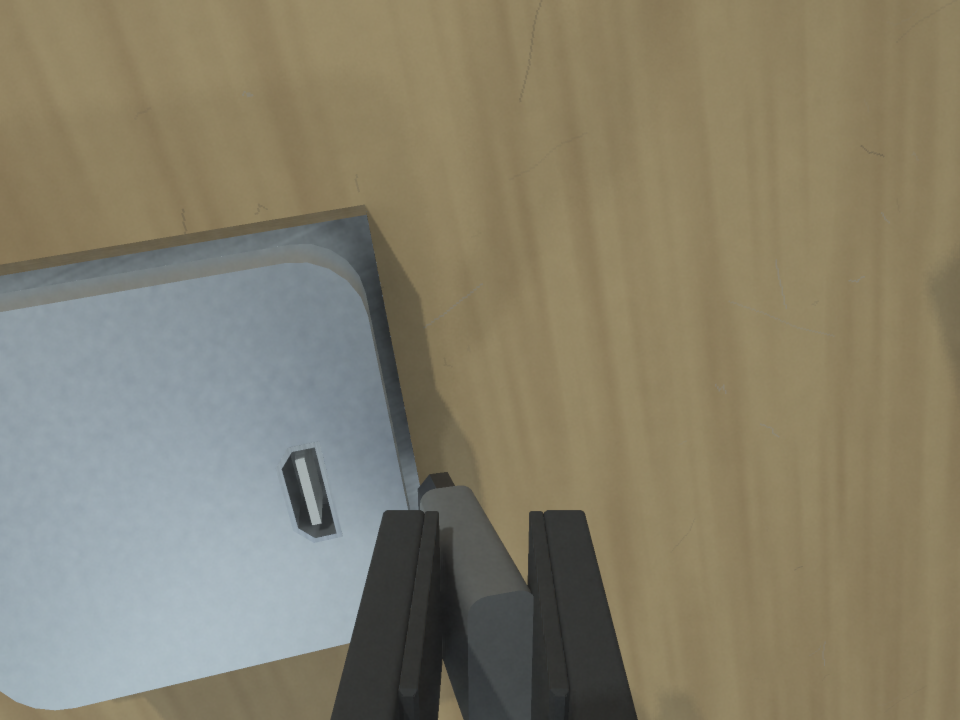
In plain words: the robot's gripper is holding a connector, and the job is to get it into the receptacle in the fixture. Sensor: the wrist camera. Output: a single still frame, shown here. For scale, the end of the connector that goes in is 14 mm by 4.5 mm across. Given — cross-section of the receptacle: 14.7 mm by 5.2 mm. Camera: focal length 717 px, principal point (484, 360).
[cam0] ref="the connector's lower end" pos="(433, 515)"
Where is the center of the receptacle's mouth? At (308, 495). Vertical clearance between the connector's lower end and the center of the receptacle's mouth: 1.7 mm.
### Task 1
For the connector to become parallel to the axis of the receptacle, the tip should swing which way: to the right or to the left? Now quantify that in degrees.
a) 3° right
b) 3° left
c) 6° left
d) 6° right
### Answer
d
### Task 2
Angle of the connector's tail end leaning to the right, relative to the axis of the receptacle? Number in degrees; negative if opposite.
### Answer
6
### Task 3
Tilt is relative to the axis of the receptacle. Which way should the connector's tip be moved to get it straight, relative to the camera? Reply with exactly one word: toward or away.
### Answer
toward
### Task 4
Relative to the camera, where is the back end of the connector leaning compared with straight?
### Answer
Toward the camera
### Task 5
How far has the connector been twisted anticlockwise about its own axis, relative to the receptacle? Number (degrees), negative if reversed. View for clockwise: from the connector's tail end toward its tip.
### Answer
-8
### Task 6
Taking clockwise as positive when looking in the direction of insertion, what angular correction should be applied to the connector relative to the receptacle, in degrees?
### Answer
-8°
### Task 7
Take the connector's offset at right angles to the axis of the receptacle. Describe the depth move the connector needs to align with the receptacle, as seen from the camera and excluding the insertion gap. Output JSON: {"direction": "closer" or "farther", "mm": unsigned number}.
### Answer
{"direction": "closer", "mm": 4}
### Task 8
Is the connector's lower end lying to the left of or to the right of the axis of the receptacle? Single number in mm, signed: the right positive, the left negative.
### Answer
18
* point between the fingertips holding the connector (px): (484, 589)
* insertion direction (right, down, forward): [-0.18, -0.35, 0.92]
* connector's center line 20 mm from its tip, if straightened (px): (451, 605)
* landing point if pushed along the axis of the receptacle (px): (431, 509)
